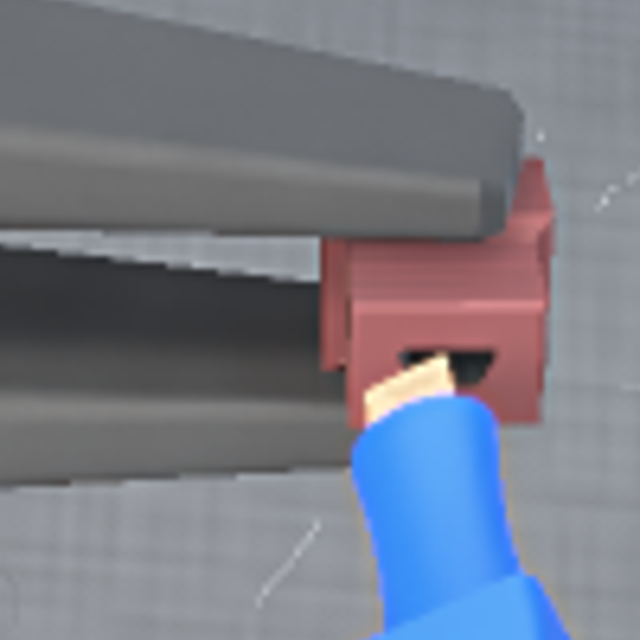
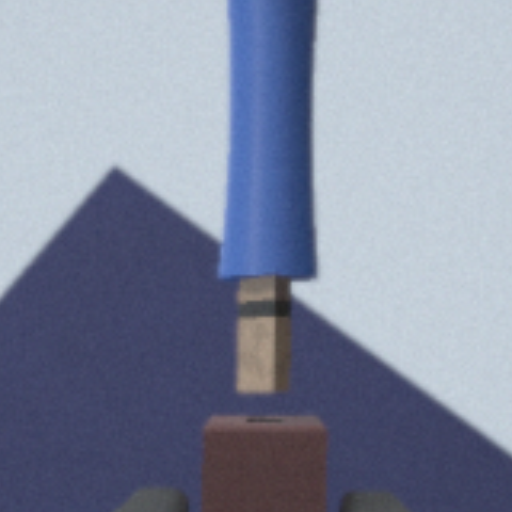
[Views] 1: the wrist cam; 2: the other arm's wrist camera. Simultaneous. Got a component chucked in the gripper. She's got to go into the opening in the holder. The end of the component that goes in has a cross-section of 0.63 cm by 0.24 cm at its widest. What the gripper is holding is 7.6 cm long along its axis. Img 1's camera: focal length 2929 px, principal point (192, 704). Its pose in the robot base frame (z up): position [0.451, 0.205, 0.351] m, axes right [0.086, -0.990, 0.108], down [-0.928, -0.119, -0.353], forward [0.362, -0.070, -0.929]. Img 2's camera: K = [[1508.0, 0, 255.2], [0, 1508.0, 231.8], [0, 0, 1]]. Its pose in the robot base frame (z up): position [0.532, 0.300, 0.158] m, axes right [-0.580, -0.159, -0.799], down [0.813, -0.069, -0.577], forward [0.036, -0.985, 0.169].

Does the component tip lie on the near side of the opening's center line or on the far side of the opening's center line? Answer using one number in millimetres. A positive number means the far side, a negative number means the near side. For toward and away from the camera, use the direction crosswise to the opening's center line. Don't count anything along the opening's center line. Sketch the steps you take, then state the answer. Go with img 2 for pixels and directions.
Img 2: tip at (266, 392), opening at (265, 420)
Img 1: tip at (411, 385), opening at (447, 368)
Let g be the gap along the axis, d the offset away from img 2's camera, and s the offset to the right in img 2
s ≈ 0.1 mm
In img 2 it looks 2.3 mm out along the axis: 1.0 g + 0.06 d = 2.3
In img 1 it looks -2.7 mm across the axis (right is positive): 0.99 d - 0.16 s = -2.7
Solving: g = 2.5 mm, d = -2.7 mm
Answer: -2.7

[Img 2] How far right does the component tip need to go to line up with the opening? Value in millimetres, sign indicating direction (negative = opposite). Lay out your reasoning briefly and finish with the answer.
Tip at (266, 392), opening at (265, 420)
Gap along the axis ≈ 2.4 mm
Pushed straight in, it lands at (266, 422)
Its miss has a component of 1.2 px right
Scale that way ≈ 12.2 px/mm
Offset = 1.2 / 12.2 = 0.1 mm
Answer: -0.1

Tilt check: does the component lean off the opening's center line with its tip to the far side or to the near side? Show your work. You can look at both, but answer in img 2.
Tip at (266, 392)
30 mm back along its center line: (272, 30)
If it were straight, that would be at (269, 27)
The difference has a component of 2.7 px to the far side
At about 2.45 px/mm, that's 2.7 / 2.45 = 1.1 mm
Its tail end leans asin(1.1 / 30) = 2° that way, so its tip points to the near side
Answer: Near side

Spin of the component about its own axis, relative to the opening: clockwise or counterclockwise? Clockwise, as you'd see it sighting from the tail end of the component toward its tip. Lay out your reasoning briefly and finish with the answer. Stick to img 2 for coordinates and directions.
Across its tip, its midline runs from (253, 392) to (279, 392)
Matched to the opening, that would run from (252, 392) to (281, 392)
So it's rolled about 27° counterclockwise
Answer: Counterclockwise
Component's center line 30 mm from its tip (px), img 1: (456, 613)
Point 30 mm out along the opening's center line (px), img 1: (479, 588)
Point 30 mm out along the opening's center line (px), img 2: (268, 62)
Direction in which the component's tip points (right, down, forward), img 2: [-0.02, 0.99, -0.11]
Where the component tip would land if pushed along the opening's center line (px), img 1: (409, 369)

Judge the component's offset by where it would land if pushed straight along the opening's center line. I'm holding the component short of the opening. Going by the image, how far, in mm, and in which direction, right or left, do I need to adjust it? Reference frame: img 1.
2.7 mm, right
